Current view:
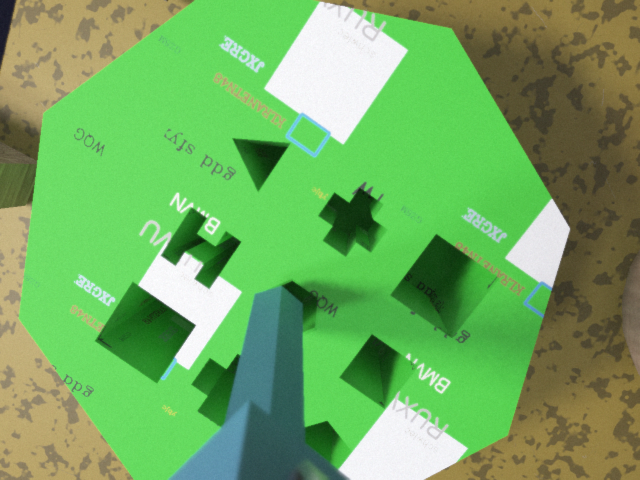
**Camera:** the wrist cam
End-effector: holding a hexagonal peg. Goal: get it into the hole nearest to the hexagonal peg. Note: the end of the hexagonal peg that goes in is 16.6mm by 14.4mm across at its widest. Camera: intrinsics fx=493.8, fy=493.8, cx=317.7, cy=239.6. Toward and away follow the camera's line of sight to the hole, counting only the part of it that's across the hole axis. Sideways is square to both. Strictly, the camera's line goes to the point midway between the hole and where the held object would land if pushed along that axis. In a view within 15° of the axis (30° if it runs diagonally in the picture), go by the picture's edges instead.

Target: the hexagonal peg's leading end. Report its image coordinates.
x=275, y=311

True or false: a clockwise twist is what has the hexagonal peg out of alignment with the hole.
True

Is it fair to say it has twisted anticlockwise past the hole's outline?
No

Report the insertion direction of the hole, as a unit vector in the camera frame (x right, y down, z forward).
[0.08, -0.15, 0.99]

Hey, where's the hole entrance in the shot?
x=289, y=310

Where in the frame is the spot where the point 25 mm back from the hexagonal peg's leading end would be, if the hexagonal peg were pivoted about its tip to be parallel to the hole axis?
x=259, y=340

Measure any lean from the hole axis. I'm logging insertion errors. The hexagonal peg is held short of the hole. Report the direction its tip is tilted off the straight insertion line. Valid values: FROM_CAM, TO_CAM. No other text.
TO_CAM

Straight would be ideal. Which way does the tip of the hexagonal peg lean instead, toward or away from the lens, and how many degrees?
Toward the lens, 3°

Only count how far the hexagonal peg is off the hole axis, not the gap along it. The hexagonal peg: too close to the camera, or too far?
Too close

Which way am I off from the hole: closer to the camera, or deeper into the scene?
Closer to the camera.

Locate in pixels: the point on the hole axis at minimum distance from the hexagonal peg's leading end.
x=286, y=319

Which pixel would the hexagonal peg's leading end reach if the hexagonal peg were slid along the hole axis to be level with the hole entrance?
x=280, y=303

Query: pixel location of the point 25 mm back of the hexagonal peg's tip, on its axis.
x=271, y=351

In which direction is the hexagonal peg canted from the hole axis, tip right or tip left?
left

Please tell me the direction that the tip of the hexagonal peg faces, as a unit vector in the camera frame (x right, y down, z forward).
[-0.04, -0.26, 0.96]

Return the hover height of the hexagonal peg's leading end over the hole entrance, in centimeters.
0.9 cm

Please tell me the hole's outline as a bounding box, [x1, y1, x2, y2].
[263, 282, 317, 338]

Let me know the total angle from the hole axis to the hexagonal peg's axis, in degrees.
9 degrees
